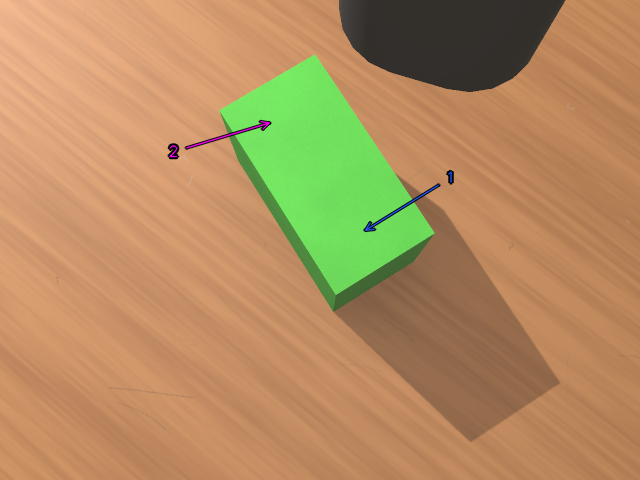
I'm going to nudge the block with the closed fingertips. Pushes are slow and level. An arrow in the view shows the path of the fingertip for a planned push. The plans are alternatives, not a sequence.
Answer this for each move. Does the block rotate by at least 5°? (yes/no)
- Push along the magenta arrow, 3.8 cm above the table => yes
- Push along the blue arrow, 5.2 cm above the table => yes
